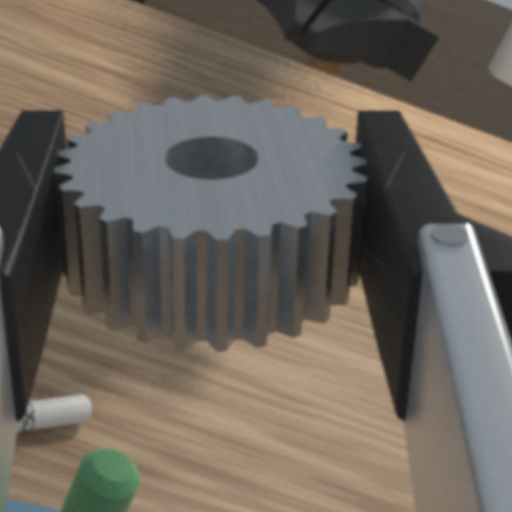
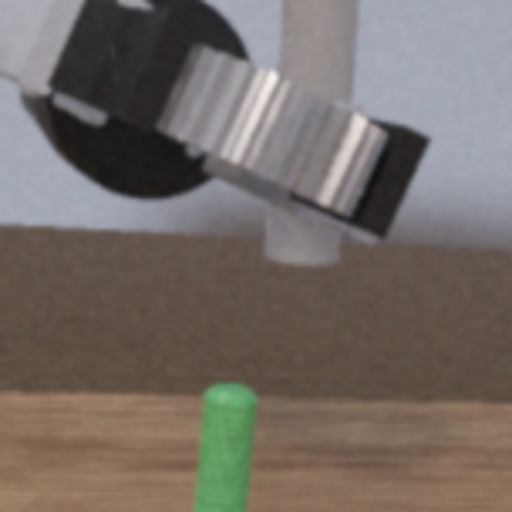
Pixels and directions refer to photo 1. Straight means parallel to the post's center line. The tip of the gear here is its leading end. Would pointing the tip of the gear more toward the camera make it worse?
No
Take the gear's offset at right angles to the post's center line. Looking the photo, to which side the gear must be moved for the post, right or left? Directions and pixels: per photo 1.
Left
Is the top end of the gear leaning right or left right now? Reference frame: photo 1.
Left
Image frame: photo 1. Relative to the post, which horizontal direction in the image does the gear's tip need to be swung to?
Left
